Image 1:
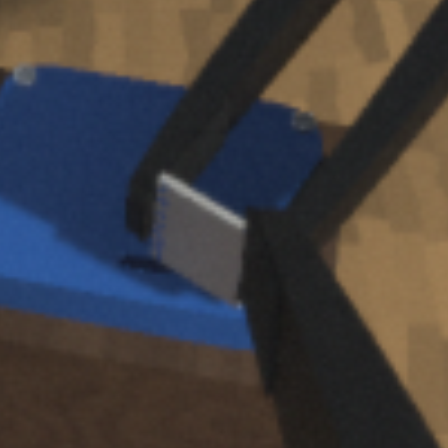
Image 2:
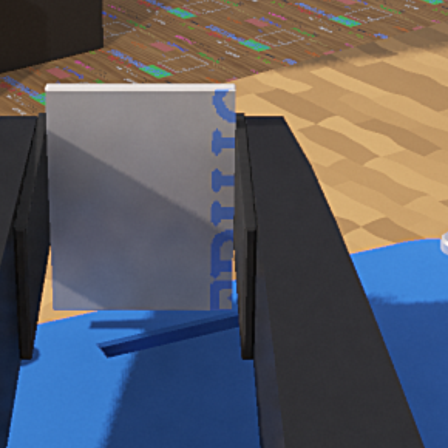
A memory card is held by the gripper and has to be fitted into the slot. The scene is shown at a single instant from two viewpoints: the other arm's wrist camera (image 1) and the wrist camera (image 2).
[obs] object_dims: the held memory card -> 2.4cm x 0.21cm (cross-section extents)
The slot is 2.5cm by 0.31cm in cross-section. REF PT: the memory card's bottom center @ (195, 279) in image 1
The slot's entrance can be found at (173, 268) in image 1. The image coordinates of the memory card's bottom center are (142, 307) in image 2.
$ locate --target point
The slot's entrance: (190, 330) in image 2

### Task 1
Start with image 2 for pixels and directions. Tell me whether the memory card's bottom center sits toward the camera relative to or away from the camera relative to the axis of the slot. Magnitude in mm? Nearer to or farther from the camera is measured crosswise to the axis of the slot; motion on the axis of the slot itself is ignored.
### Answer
Away, 0.9 mm
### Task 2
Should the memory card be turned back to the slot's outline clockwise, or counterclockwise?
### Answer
counterclockwise
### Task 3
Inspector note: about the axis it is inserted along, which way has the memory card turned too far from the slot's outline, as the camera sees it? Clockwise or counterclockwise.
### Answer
clockwise
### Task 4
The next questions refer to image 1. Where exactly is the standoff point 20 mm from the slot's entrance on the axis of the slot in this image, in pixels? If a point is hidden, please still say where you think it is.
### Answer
(180, 223)
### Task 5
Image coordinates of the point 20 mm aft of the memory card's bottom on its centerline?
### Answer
(203, 234)
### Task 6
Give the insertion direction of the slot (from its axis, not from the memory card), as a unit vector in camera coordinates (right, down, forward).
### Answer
[-0.01, 0.52, 0.85]
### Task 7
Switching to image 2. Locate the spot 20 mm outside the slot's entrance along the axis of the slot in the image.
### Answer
(191, 196)
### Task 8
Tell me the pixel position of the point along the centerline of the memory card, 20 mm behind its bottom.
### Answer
(141, 172)
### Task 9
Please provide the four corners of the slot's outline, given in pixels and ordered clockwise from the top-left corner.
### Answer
(100, 344), (266, 305), (277, 315), (108, 355)
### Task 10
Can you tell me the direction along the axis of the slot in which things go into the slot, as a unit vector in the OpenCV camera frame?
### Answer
[0.00, 0.92, 0.40]
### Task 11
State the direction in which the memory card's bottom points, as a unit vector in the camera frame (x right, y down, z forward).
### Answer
[0.00, 0.92, 0.40]
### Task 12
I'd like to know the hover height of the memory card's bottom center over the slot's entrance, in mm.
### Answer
3.0 mm
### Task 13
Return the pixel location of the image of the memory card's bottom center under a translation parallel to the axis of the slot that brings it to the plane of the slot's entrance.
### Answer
(142, 326)
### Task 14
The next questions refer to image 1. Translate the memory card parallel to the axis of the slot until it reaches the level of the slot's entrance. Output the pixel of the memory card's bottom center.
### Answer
(194, 285)
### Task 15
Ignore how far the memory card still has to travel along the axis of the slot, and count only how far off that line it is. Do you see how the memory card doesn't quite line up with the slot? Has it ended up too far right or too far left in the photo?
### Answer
It's ended up too far right.
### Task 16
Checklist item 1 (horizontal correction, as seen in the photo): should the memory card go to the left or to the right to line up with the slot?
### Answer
Left
